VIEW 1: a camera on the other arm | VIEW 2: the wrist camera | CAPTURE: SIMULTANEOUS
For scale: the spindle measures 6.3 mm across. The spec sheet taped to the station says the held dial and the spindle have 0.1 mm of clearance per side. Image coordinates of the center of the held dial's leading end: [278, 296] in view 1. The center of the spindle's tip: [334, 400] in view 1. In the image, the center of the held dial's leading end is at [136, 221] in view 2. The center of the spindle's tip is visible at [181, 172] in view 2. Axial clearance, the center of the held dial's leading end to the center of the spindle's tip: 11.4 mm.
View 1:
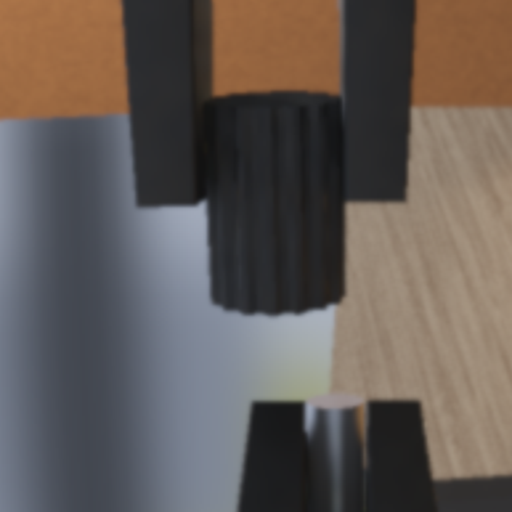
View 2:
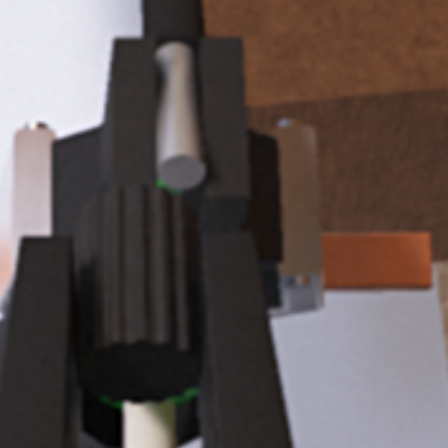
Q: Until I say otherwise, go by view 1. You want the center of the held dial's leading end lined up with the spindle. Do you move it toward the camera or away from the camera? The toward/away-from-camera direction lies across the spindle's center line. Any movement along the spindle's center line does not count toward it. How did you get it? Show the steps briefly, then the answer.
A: View 1: leading end at [278, 296], spindle at [334, 400]
View 2: leading end at [136, 221], spindle at [181, 172]
Let g be the gap along the axis, d the offset away from view 1's camera, and s the offset to the right in view 1
s ≈ -6.0 mm
In view 1 it looks 11.6 mm out along the axis: 0.97 g + 0.25 d + 0.01 s = 11.6
In view 2 it looks 5.8 mm out along the axis: 0.69 g - 0.73 d + 0.04 s = 5.8
Solving: g = 11.4 mm, d = 2.5 mm
Final answer: Toward
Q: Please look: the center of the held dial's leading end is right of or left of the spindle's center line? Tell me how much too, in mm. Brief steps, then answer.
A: Leading end at [278, 296], spindle at [334, 400]
Gap along the axis ≈ 11.4 mm
Pushed straight on, it lands at [280, 396]
Its miss has a component of 53.8 px left
Scale that way ≈ 8.96 px/mm
Offset = 53.8 / 8.96 = 6.0 mm
Final answer: Left, 6.0 mm
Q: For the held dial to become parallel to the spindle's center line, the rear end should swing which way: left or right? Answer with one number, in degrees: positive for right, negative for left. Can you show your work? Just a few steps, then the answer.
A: Leading end at [278, 296]
20 mm back along its center line: [273, 116]
If it were straight, that would be at [274, 114]
The difference has a component of 1.0 px left
At about 9.34 px/mm, that's 1.0 / 9.34 = 0.1 mm
Its rear end leans asin(0.1 / 20) = 0° that way
Final answer: 0
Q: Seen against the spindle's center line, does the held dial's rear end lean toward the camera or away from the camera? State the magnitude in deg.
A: Toward, 7 deg
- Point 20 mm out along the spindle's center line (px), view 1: [332, 220]
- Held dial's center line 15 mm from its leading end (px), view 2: [138, 322]
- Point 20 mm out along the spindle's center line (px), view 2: [187, 285]
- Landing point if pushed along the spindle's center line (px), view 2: [135, 159]
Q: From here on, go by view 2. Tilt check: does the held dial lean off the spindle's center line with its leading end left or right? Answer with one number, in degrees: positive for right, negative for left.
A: 0
